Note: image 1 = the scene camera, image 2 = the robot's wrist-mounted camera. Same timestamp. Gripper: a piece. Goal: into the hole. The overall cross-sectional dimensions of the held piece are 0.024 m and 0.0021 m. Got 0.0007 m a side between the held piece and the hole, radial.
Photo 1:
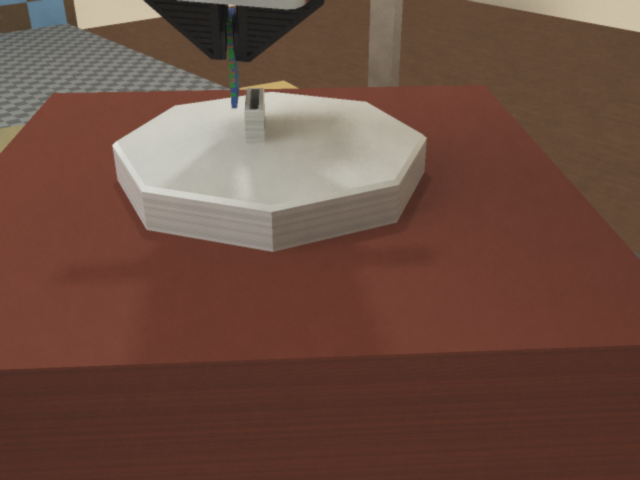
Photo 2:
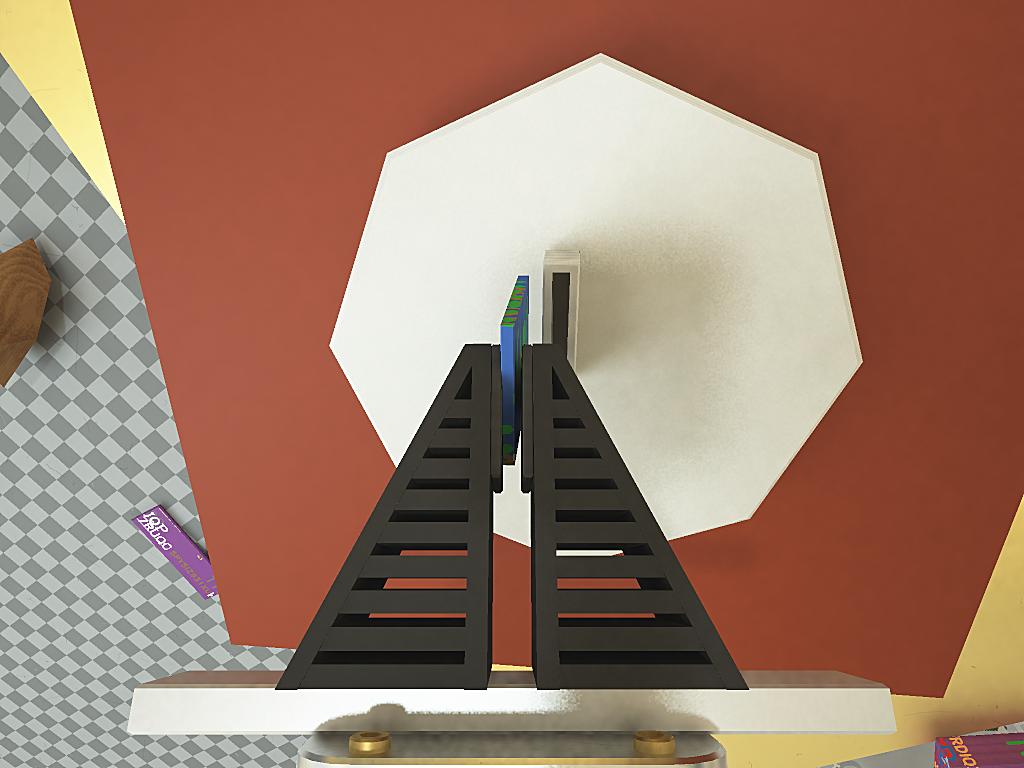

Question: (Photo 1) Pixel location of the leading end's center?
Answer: (235, 98)

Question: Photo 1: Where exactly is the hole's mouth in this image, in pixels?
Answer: (254, 98)

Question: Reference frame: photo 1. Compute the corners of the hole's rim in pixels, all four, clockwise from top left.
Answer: (250, 89), (259, 89), (258, 109), (249, 109)

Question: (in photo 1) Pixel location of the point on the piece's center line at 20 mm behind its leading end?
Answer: (232, 47)

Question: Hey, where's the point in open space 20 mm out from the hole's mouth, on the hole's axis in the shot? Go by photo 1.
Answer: (252, 47)

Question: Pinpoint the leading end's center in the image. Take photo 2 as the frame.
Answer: (523, 333)

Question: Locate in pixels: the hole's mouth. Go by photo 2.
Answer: (559, 334)

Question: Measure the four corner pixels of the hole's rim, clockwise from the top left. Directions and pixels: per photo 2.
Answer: (552, 272), (570, 272), (565, 391), (549, 391)

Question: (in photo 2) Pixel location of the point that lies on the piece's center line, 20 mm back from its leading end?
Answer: (514, 370)

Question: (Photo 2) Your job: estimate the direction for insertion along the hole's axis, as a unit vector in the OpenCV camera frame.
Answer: [0.09, -0.40, 0.91]

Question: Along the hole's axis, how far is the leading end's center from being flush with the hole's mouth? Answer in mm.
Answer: 0.2 mm

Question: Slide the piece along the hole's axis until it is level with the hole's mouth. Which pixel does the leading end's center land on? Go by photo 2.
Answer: (523, 333)

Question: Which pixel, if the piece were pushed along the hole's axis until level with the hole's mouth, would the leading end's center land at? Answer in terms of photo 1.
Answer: (235, 99)

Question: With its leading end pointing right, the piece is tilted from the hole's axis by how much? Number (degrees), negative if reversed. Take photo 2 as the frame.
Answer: 0

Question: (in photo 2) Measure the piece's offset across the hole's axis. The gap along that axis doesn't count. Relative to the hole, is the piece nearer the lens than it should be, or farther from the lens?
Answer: Farther

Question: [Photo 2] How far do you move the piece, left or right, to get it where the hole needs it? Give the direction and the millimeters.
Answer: 7.3 mm right
